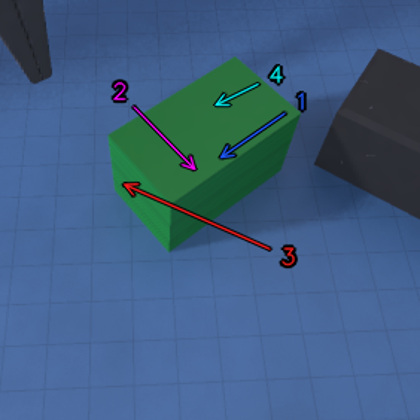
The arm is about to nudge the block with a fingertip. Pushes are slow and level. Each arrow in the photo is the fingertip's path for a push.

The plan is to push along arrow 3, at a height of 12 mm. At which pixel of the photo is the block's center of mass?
(202, 154)

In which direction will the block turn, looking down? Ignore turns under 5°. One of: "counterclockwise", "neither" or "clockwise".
clockwise
